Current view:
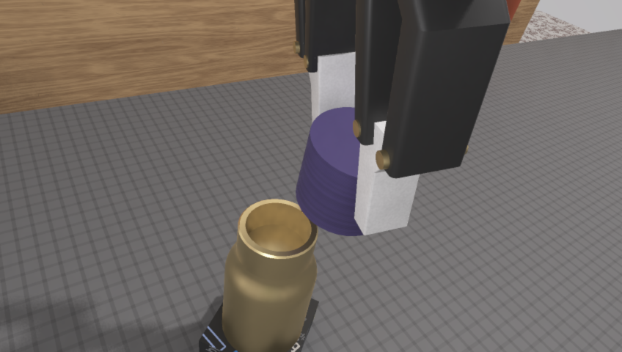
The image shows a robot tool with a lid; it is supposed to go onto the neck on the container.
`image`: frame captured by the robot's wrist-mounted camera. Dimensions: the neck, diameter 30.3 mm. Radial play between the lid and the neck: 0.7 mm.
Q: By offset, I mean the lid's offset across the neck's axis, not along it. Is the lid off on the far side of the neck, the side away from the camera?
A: Yes
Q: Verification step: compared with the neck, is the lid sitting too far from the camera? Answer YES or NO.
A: YES
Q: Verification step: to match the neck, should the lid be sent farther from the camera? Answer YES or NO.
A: NO
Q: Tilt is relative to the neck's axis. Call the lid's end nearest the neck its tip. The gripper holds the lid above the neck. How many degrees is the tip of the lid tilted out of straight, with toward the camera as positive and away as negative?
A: -6°
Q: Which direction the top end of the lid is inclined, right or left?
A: It is inclined to the right.
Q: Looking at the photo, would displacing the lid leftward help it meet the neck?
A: Yes
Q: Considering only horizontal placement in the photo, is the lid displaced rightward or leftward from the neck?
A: It's displaced rightward.
